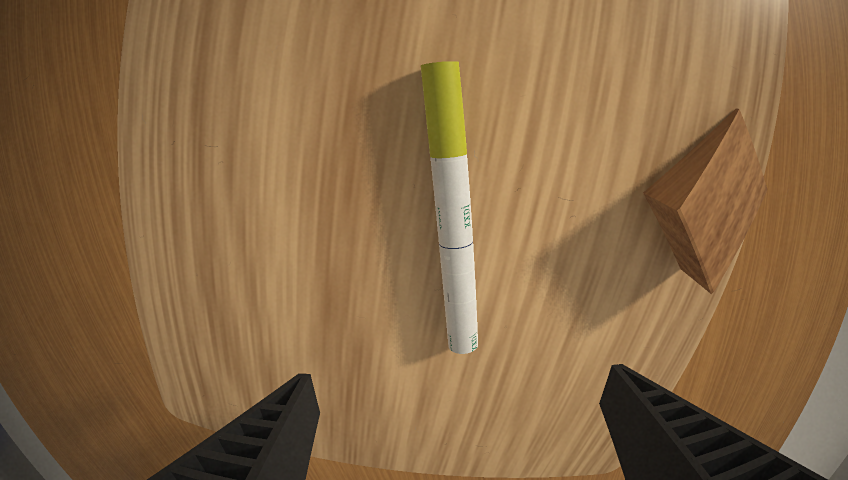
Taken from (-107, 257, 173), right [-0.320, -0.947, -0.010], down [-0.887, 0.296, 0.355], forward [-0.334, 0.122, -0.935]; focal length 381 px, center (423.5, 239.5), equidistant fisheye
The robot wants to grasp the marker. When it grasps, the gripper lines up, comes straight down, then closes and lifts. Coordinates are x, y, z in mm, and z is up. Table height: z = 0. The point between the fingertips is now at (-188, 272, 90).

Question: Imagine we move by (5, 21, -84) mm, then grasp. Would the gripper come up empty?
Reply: No
